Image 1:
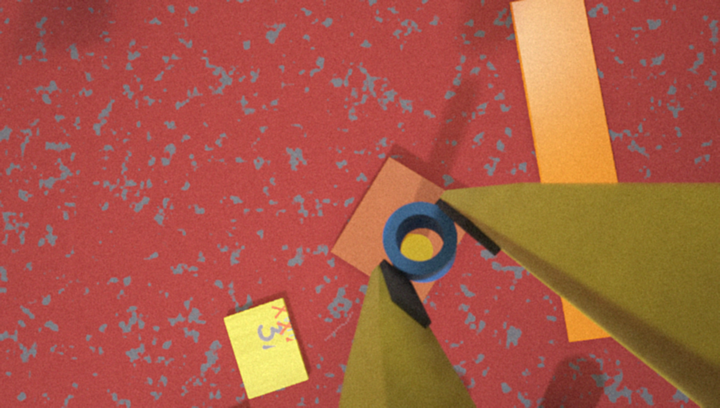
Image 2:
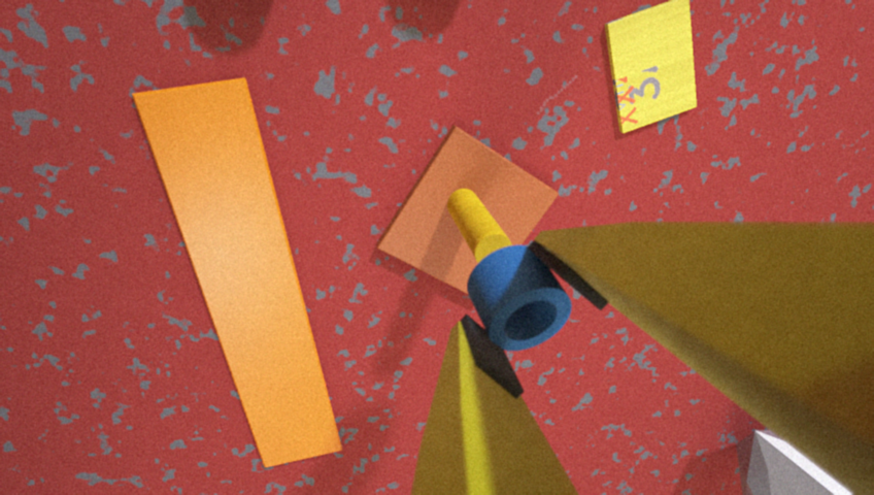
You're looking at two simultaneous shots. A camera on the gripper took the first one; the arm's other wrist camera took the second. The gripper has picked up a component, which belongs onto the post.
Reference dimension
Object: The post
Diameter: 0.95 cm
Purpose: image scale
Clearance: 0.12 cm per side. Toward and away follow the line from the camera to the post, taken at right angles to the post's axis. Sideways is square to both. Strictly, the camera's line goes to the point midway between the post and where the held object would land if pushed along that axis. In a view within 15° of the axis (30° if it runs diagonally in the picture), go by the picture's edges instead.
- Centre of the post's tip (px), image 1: [417, 250]
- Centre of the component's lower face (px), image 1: [422, 249]
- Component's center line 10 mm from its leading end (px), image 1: [420, 240]
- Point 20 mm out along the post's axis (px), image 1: [422, 253]
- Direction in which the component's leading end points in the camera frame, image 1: [0.18, 0.31, 0.93]
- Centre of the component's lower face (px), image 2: [505, 276]
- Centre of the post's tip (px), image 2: [494, 251]
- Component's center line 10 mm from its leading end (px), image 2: [523, 307]
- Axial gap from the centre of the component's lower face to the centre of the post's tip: 0.0113 m
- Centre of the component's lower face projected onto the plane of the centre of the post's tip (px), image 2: [491, 254]
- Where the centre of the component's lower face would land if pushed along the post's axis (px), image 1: [419, 247]
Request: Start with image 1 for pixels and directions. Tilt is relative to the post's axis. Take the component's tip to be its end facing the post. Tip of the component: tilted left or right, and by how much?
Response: Right by 7°
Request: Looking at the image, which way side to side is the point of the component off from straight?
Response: Right
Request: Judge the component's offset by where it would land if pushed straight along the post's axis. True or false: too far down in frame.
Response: False
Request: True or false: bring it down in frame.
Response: True
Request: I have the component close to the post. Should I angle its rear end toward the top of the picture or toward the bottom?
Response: Bottom
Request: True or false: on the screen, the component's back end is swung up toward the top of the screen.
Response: True
